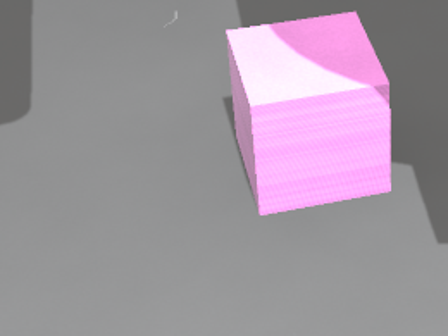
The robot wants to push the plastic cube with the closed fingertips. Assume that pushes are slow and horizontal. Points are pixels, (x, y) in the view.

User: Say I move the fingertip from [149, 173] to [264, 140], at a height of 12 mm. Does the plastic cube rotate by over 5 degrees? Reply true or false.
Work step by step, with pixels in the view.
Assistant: In the view, it goes mostly right.
The center of mass is at [308, 111]. Projected to the push's height, it's at [309, 127].
The push's line passes through the center of mass.
Pushing right, through the center of mass, slides it with almost no turn.
Answer: false
